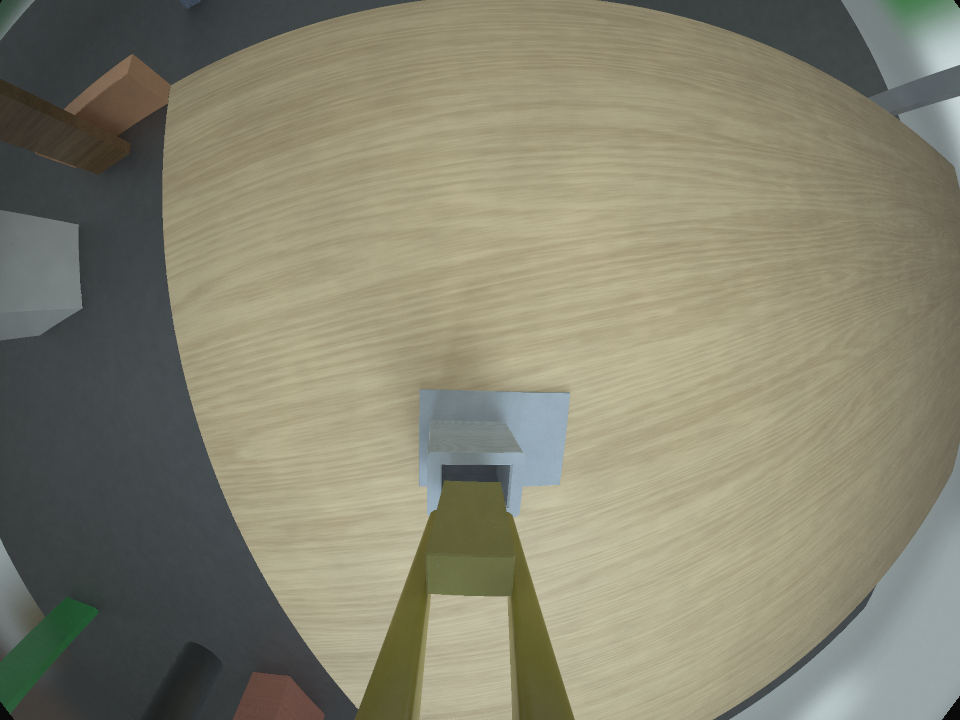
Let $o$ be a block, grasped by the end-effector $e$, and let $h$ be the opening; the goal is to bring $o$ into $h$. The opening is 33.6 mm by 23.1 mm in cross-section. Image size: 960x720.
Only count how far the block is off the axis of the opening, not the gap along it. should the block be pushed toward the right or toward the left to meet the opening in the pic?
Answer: toward the right
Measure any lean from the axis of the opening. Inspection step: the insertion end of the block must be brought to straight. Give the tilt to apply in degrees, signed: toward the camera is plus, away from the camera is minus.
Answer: 8°
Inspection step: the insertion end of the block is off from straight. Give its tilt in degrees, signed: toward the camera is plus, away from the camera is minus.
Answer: -8°
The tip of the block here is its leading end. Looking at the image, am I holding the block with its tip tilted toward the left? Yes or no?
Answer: No
